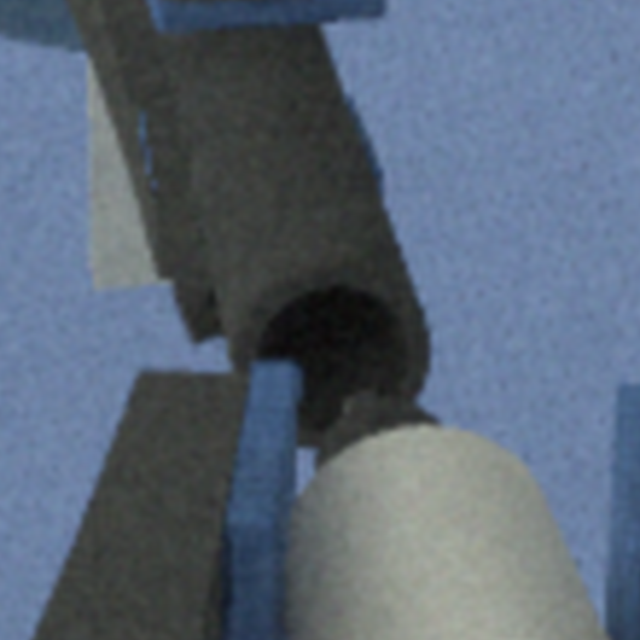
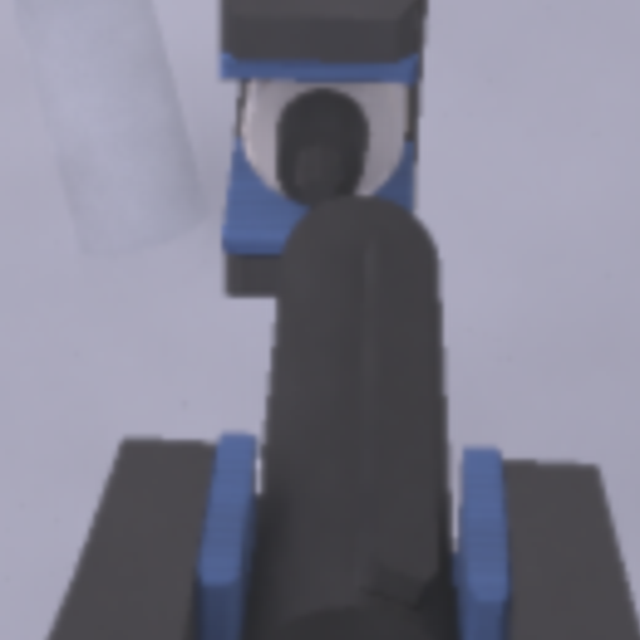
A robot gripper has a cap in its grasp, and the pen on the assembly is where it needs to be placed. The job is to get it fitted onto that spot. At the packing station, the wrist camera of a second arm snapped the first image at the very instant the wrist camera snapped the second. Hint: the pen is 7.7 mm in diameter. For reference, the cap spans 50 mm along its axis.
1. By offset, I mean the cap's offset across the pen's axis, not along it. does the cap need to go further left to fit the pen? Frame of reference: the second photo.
yes

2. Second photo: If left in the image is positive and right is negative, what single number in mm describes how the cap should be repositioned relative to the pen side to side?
+4 mm

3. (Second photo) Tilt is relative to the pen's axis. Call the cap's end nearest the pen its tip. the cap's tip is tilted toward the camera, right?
yes
